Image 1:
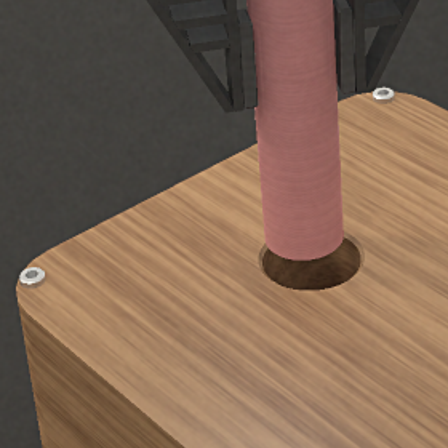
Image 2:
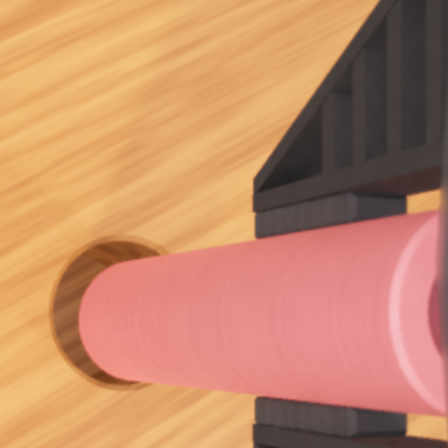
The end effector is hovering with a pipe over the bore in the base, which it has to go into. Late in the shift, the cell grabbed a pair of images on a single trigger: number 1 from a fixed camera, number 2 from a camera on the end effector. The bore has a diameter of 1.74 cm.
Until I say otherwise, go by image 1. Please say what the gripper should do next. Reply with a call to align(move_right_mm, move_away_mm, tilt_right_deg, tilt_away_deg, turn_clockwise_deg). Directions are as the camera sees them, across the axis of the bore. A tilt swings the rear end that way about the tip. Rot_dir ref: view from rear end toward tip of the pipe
align(1.1, -0.2, 0, 0, 0)
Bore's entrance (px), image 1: (311, 257)
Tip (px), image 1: (304, 235)
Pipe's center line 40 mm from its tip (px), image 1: (291, 34)
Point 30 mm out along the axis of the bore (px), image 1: (303, 111)
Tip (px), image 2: (136, 320)
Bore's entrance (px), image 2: (125, 312)
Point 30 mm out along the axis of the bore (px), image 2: (240, 305)
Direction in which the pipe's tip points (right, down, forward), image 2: [-0.44, -0.01, 0.90]
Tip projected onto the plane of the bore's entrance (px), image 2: (122, 321)
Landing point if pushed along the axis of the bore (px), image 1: (305, 256)

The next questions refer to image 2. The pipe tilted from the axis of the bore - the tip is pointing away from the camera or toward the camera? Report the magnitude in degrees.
0°
